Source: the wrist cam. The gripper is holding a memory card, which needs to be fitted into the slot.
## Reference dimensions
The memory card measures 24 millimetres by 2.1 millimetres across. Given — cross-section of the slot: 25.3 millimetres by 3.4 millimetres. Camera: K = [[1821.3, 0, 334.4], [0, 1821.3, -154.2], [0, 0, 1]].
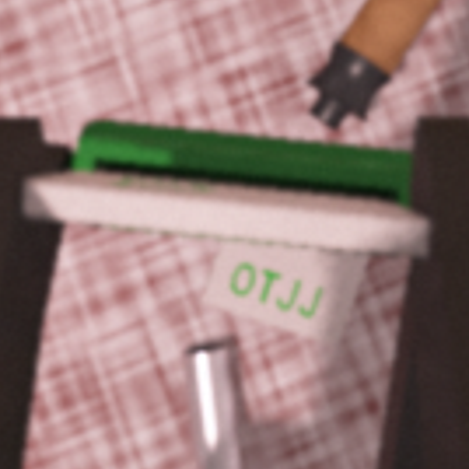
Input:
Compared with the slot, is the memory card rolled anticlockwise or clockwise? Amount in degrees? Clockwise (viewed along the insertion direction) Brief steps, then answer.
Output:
Across its leading end, its midline runs from [78, 185] to [391, 217]
Matched to the slot, that would run from [78, 185] to [391, 217]
So it's rolled about 0°
So: 0°
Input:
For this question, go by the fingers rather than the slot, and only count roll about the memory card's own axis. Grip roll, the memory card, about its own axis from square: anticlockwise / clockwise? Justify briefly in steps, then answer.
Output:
Across its leading end, its midline runs from [78, 185] to [391, 217]
Square in the fingers, that would run from [77, 201] to [392, 200]
So it's rolled about 6° clockwise
So: Clockwise
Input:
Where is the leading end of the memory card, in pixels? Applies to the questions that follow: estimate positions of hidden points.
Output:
[235, 201]
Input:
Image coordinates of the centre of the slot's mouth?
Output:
[244, 193]
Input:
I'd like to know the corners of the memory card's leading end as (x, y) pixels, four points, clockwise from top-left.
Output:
[79, 171], [393, 203], [390, 231], [76, 199]
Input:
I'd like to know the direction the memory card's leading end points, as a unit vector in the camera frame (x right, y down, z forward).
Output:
[-0.04, 0.16, 0.99]
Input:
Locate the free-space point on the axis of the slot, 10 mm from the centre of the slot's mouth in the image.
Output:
[243, 198]
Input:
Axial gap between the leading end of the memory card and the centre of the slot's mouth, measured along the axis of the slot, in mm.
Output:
Can't tell exactly from nearly end-on: probably 9 to 25 mm. A look from the side would help.
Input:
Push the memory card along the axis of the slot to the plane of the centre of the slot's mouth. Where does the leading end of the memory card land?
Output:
[237, 195]
